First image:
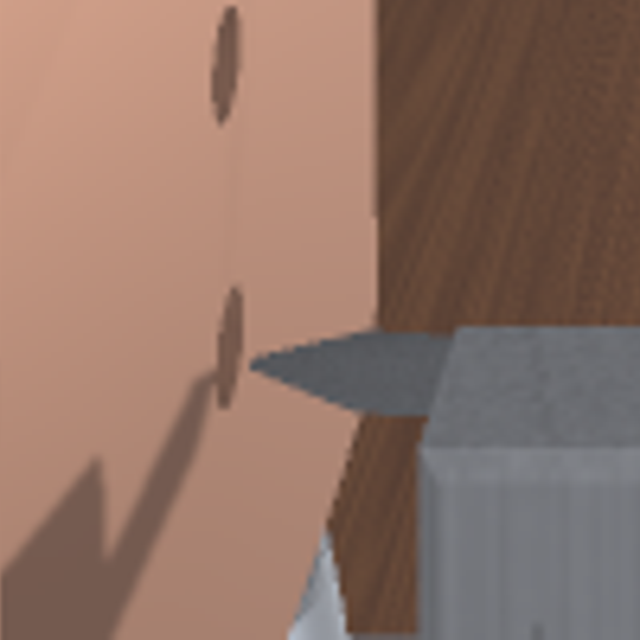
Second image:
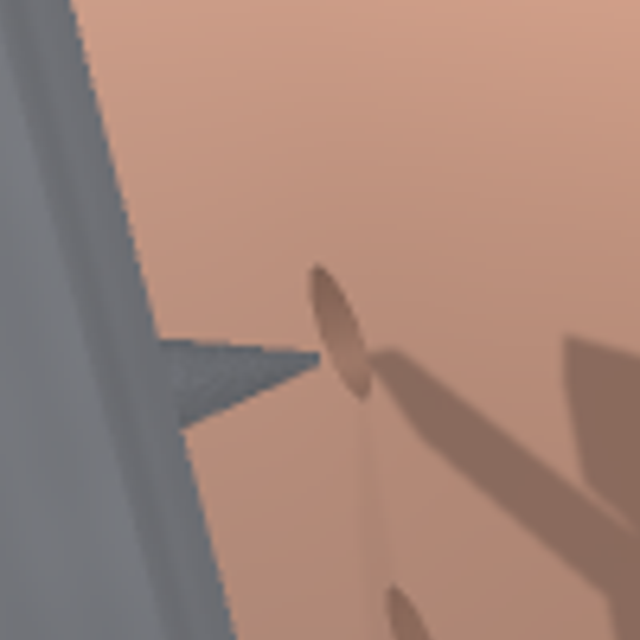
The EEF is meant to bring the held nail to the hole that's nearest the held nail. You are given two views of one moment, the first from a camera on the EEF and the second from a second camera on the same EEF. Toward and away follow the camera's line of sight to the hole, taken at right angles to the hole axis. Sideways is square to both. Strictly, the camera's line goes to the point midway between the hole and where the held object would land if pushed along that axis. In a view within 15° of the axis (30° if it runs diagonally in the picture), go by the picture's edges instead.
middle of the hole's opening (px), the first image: (230, 347)
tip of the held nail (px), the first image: (251, 363)
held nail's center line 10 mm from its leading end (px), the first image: (413, 374)
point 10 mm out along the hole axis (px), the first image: (389, 345)
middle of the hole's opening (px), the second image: (339, 332)
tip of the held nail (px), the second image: (318, 358)
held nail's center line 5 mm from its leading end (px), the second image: (211, 377)
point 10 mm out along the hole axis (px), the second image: (137, 396)
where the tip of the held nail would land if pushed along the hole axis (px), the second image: (356, 347)
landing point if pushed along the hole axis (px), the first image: (221, 363)
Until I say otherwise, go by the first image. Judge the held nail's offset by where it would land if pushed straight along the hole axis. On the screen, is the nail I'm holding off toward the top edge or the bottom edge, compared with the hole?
bottom
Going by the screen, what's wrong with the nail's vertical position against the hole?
It's low
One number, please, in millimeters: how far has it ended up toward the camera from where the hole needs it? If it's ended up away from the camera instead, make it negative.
+1.8 mm
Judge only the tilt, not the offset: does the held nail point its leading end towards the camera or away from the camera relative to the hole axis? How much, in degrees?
towards, 7 deg
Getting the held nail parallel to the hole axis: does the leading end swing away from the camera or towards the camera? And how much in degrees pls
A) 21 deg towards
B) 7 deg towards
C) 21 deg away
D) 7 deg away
D
